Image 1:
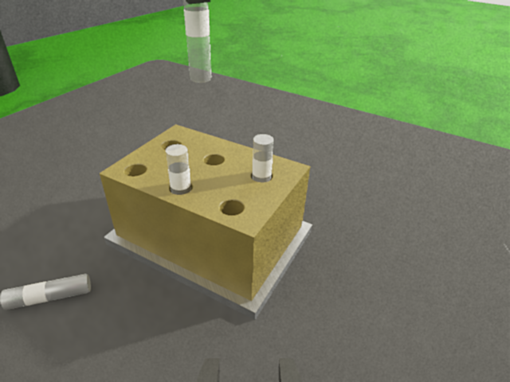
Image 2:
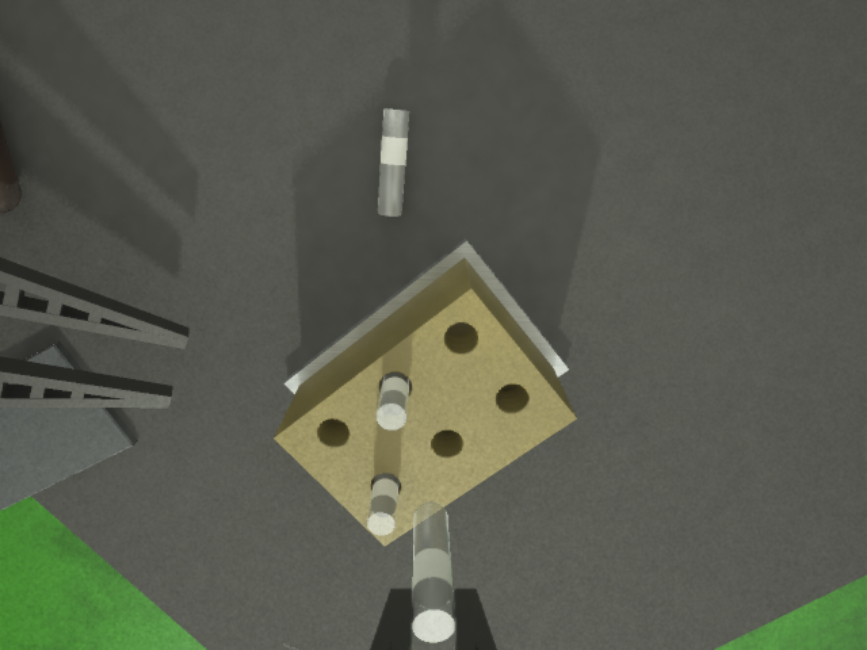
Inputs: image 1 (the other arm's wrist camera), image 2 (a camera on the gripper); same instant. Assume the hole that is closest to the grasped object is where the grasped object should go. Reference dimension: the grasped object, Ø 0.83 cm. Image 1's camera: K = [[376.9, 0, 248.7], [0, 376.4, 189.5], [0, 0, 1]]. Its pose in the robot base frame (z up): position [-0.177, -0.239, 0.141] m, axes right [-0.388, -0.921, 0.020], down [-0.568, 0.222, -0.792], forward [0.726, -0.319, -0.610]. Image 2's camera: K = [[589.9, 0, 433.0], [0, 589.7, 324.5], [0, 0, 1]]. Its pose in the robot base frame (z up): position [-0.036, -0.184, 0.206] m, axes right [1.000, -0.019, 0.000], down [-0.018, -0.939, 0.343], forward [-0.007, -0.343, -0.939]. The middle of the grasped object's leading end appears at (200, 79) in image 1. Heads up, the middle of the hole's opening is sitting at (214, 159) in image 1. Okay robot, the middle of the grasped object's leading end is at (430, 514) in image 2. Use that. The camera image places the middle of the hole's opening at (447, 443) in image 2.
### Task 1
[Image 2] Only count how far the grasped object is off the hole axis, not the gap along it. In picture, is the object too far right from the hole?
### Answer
No

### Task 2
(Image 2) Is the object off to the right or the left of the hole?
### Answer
It's off to the left.

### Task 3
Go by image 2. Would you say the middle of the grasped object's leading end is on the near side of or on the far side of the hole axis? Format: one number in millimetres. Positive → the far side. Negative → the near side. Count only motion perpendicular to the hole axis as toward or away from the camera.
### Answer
-5.5

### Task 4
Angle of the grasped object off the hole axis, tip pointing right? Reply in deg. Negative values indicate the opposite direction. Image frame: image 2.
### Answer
-1
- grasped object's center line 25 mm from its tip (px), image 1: (196, 9)
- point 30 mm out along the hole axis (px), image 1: (211, 100)
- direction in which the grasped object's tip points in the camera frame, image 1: [-0.01, 0.80, 0.59]
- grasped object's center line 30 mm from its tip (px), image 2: (433, 611)
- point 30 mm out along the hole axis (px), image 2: (449, 503)
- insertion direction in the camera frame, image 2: [0.00, -0.34, 0.94]
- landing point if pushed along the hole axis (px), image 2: (431, 429)
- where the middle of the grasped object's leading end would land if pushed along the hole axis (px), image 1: (206, 167)
